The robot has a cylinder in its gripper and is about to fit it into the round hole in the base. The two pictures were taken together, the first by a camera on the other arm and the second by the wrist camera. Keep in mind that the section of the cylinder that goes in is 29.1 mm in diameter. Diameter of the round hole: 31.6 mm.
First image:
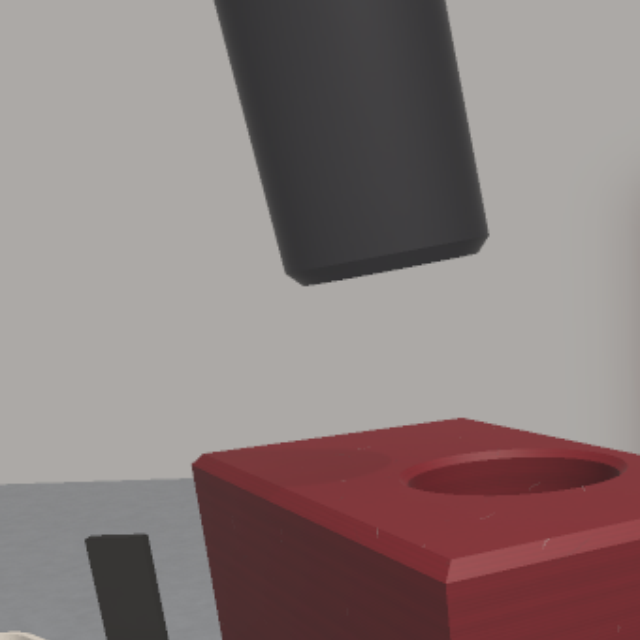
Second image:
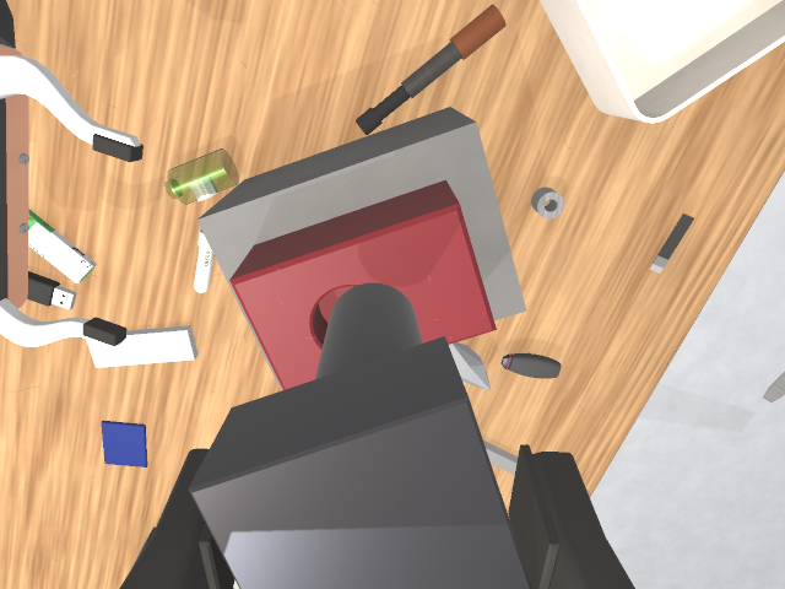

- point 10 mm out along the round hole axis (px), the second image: (351, 336)
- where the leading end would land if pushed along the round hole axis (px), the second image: (373, 291)
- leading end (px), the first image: (391, 269)
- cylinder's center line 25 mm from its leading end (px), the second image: (373, 350)
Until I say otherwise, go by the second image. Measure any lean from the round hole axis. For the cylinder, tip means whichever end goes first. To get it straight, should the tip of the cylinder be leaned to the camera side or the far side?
Lean it 7.6° to the camera side.
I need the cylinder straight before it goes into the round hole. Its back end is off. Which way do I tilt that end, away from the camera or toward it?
Away from the camera.
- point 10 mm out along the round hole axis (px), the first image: (509, 400)
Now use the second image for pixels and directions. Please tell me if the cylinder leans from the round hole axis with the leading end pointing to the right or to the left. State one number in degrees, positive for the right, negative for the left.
-0.3
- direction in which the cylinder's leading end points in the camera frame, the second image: [-0.04, -0.26, 0.96]
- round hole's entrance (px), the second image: (352, 324)
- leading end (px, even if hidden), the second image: (373, 323)
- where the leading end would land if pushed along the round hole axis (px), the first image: (410, 468)
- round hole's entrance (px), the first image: (513, 469)
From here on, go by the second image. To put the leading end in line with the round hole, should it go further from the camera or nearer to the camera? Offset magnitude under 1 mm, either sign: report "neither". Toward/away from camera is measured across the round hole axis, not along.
further
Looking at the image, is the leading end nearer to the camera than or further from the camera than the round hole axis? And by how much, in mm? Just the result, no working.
14.8 mm nearer
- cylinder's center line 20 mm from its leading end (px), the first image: (356, 112)
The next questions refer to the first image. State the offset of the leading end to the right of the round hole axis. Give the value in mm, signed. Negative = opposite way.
-15.3
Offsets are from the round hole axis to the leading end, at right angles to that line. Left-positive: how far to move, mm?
-15.3 mm
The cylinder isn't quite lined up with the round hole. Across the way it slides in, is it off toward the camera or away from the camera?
away
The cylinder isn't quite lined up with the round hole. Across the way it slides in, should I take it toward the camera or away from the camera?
toward
